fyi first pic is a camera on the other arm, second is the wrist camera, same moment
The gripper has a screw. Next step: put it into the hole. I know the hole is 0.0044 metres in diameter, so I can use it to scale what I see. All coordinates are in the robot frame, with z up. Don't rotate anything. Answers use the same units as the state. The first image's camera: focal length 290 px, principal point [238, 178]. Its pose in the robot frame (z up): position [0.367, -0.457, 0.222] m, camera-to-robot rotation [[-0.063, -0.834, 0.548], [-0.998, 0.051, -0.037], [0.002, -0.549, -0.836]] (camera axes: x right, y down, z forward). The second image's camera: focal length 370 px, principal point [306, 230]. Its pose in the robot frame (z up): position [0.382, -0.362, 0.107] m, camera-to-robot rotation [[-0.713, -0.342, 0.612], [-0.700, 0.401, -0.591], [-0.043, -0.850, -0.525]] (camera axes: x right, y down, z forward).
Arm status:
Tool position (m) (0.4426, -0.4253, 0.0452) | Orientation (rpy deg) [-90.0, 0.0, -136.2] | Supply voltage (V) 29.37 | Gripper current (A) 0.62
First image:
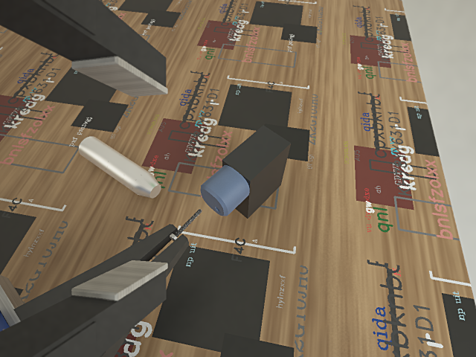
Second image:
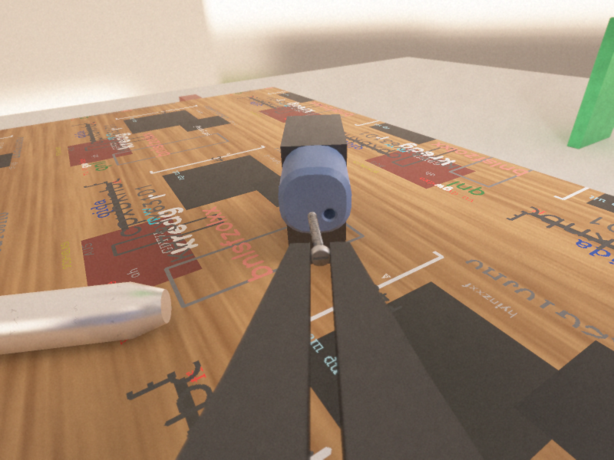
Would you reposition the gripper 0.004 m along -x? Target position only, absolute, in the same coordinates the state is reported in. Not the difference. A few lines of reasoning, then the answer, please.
Now at (0.4426, -0.4253, 0.0452)
Move by (-0.0040, 0.0000, 0.0000)
x: 0.4426 - 0.0040 = 0.4386
y: -0.4253 + 0.0000 = -0.4253
z: 0.0452 + 0.0000 = 0.0452
Answer: (0.4386, -0.4253, 0.0452)
